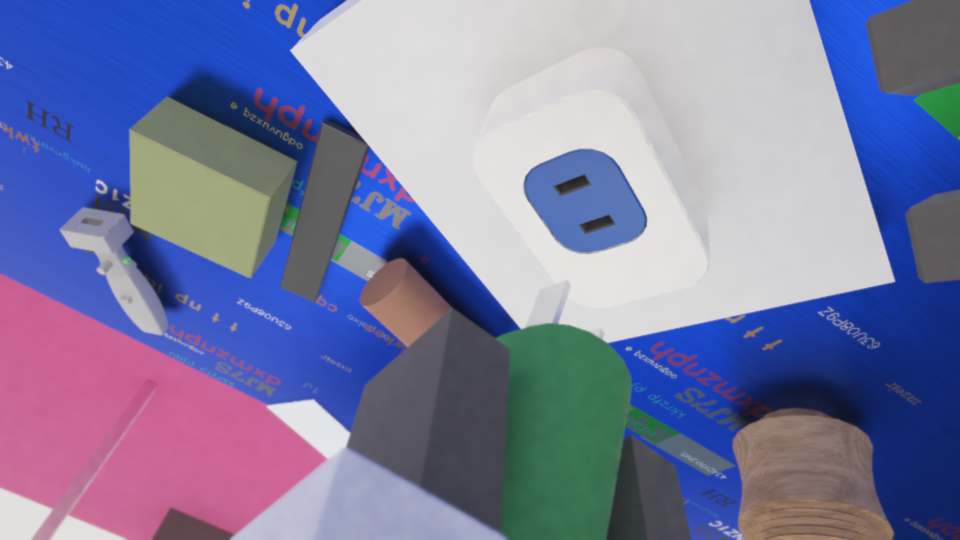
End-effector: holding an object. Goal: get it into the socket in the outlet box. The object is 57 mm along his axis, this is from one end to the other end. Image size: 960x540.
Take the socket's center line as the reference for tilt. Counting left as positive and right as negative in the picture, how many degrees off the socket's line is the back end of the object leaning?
5°
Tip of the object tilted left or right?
Right
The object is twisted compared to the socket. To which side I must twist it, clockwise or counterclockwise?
Clockwise
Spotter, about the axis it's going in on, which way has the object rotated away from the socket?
Counterclockwise
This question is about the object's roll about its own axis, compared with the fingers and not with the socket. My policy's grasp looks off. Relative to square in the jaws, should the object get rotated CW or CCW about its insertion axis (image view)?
CCW
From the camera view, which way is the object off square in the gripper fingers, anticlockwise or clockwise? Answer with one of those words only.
clockwise
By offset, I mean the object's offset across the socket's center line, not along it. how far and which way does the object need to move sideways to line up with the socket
1.1 mm left
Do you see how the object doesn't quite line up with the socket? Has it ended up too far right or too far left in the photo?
It's ended up too far right.
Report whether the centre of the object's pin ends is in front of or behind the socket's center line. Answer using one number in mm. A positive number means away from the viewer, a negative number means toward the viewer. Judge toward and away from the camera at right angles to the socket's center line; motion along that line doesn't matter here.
-0.7
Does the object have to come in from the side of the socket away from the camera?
No
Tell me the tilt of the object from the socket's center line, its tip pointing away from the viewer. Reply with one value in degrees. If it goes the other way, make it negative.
8
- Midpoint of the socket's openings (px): (584, 205)
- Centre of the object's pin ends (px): (572, 310)
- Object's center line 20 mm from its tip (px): (549, 384)
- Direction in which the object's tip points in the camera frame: [0.31, -0.58, 0.75]
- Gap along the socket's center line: 33.5 mm
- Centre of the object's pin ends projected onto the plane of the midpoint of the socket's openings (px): (589, 203)
